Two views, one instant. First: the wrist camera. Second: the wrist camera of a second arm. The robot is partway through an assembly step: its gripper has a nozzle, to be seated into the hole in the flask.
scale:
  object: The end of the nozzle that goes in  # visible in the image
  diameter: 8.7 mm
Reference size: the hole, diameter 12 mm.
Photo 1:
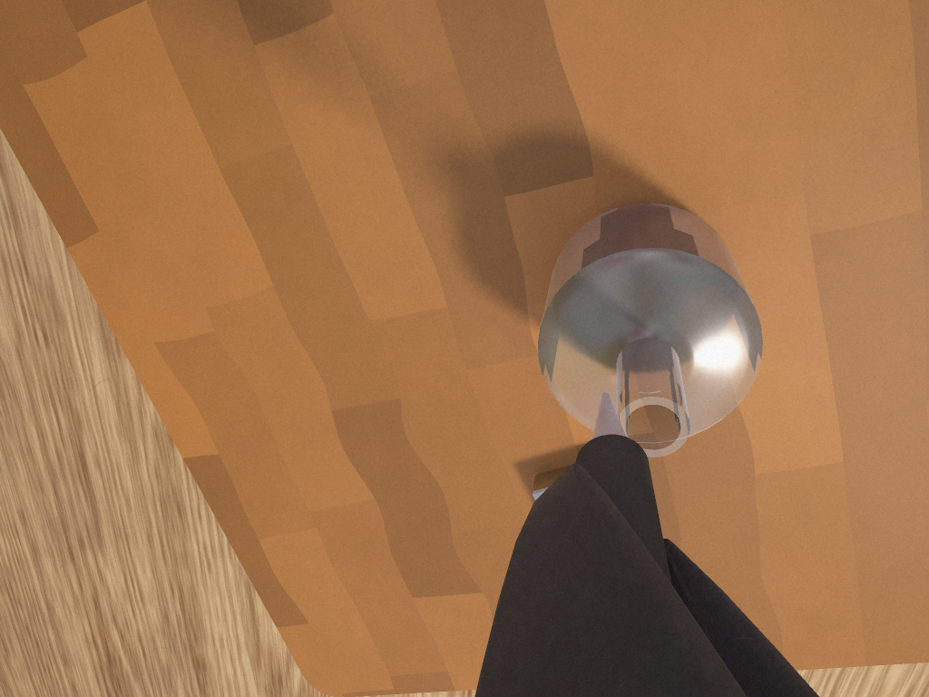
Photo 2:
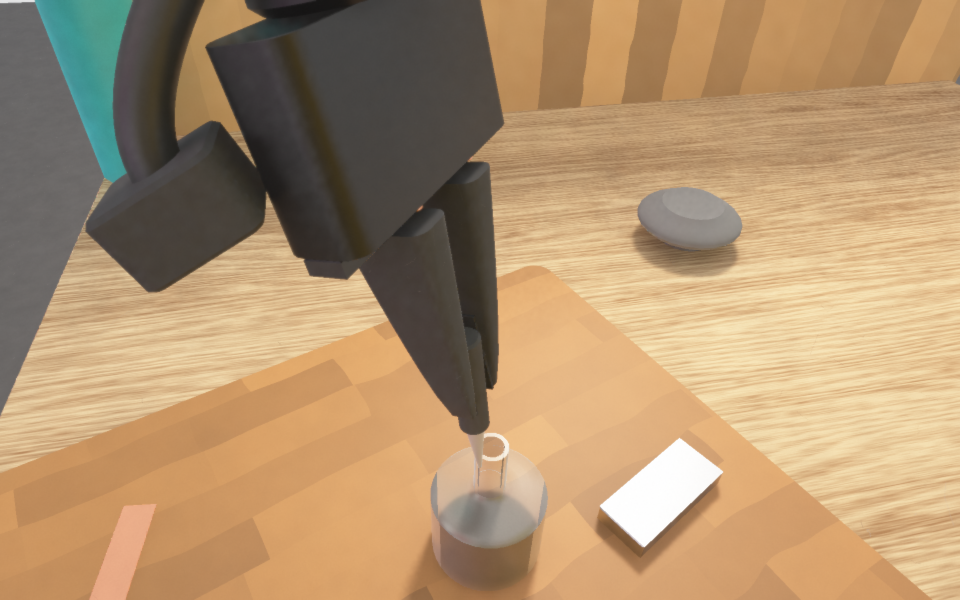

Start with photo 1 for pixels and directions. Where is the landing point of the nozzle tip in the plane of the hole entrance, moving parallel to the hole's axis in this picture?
(605, 388)
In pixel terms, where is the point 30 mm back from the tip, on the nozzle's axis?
(611, 466)
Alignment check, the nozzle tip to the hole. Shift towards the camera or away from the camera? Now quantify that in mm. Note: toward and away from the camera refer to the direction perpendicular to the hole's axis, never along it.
away, 10.2 mm
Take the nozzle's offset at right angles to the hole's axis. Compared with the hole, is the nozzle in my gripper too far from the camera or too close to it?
It's too close to the camera.
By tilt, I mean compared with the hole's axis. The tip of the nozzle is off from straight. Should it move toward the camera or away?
toward
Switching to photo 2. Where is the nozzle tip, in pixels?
(479, 466)
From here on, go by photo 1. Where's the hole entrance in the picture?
(652, 427)
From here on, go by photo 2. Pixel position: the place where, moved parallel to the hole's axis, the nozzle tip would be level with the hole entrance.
(479, 470)
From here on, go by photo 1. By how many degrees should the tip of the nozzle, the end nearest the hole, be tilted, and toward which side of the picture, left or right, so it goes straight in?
3° to the right
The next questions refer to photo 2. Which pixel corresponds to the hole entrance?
(491, 446)
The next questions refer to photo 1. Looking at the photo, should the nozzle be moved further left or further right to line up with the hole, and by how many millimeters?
Further right, 10.1 mm
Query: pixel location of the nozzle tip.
(605, 396)
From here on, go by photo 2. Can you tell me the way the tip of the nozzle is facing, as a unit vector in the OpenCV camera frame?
[0.08, 0.77, 0.63]
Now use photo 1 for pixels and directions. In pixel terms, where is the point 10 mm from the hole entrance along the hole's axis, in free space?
(655, 453)
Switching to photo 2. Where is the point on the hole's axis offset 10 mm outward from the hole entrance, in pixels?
(492, 433)
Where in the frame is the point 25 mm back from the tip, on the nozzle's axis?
(475, 430)
